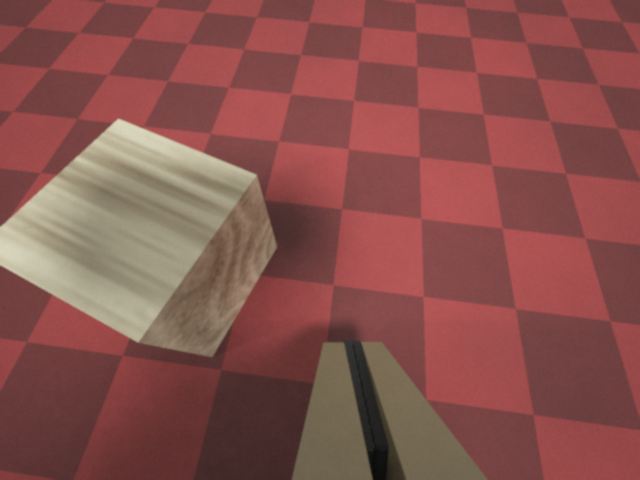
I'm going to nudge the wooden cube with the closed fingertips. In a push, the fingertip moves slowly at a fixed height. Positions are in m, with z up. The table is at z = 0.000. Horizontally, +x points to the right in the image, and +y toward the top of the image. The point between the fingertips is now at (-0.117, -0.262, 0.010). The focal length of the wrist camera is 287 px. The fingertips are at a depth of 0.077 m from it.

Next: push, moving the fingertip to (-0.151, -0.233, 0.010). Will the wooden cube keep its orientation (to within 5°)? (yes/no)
no

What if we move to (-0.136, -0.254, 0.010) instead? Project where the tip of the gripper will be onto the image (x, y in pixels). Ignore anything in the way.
(280, 328)

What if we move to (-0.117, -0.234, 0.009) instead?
(346, 261)
